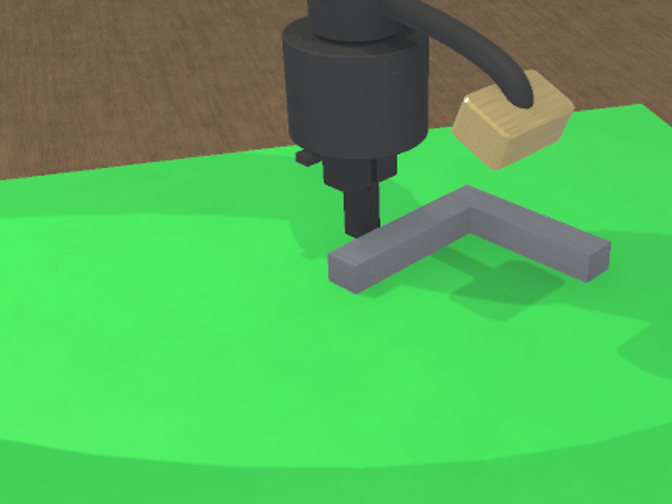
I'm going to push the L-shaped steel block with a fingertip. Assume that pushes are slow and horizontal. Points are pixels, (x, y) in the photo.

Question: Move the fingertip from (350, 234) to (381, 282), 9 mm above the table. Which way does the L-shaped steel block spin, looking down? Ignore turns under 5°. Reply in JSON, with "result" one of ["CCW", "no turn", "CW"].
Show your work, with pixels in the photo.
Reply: In the photo, it goes mostly down.
The center of mass is at (467, 236).
The push's line passes left of the center of mass.
Pushing down, left of the center of mass, turns it counterclockwise.
Answer: {"result": "CCW"}
